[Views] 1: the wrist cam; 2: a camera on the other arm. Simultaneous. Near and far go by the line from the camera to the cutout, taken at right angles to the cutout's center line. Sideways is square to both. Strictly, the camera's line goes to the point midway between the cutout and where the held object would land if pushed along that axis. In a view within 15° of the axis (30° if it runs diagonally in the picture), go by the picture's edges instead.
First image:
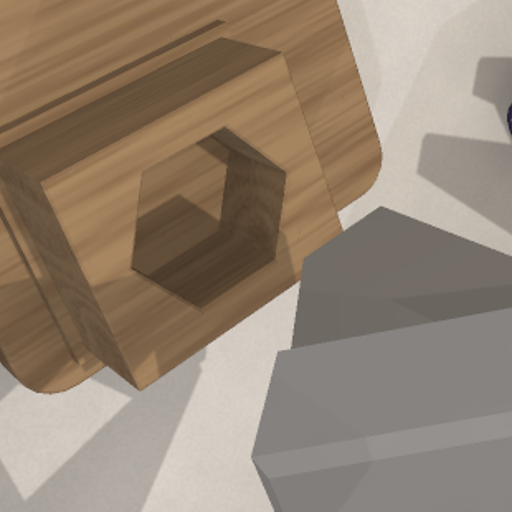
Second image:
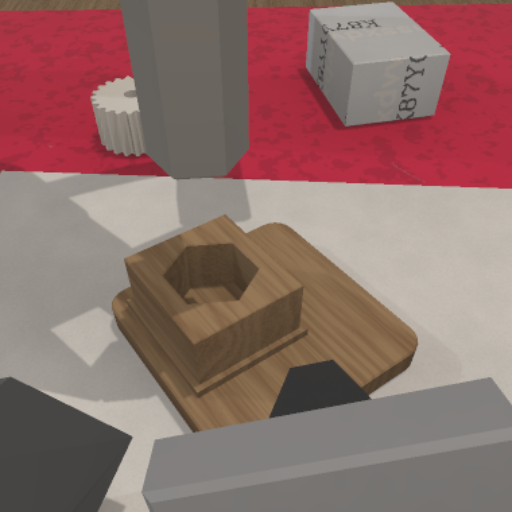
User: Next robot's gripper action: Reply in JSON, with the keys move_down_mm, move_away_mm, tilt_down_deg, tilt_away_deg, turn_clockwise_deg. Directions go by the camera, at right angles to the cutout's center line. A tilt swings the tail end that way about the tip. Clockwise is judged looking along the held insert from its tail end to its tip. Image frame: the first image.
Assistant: {"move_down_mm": -0.9, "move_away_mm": 0.5, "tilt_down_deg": 0, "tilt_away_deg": 0, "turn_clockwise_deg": 0}
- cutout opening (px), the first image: [214, 219]
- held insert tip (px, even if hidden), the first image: [361, 298]
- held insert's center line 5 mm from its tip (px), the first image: [384, 310]
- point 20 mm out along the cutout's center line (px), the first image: [285, 253]
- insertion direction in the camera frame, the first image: [-0.68, -0.18, 0.71]
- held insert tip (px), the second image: [198, 155]
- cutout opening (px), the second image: [211, 271]
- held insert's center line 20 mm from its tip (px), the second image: [191, 75]
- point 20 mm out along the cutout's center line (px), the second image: [206, 218]
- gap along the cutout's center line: 0.0392 m
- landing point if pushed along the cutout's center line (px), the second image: [209, 269]
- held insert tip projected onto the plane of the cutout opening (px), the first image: [209, 223]
